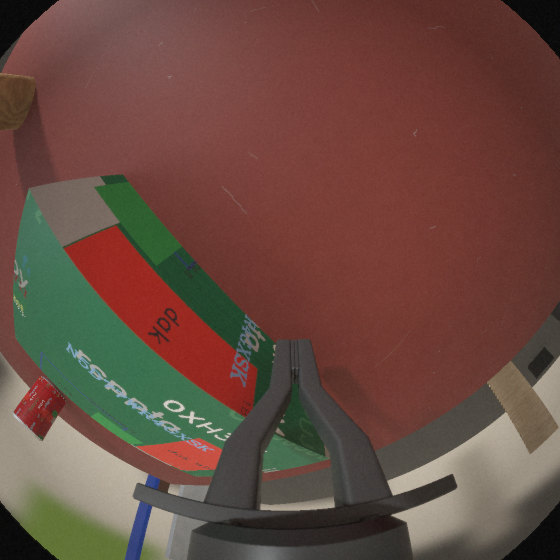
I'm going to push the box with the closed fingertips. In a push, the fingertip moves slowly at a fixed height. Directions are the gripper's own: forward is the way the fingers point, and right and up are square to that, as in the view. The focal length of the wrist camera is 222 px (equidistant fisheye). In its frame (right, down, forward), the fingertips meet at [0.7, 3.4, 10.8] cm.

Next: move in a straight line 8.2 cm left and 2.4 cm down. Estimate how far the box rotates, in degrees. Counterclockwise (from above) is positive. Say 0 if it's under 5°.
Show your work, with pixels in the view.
The push goes from [293, 347] to [162, 368].
In the view, it goes mostly left.
The center of mass is at [149, 377]. Projected to the push's height, it's at [153, 370].
The push's line passes through the center of mass.
Pushing left, through the center of mass, slides it with almost no turn.
Answer: 0
